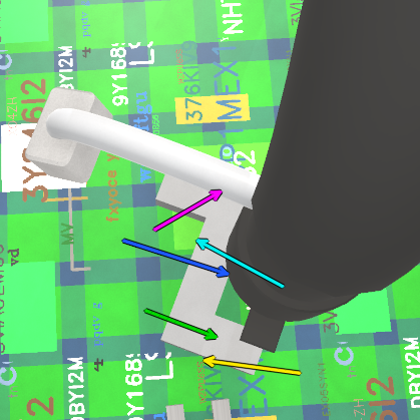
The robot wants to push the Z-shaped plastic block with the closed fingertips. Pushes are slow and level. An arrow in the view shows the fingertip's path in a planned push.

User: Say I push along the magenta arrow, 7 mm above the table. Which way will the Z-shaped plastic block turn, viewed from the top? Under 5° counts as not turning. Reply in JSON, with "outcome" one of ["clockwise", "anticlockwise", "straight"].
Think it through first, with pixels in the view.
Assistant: The push goes from (155, 229) to (220, 191).
In the view, it goes mostly right.
The center of mass is at (209, 267).
The push's line passes above the center of mass.
Pushing right, above the center of mass, turns it clockwise.
Answer: {"outcome": "clockwise"}
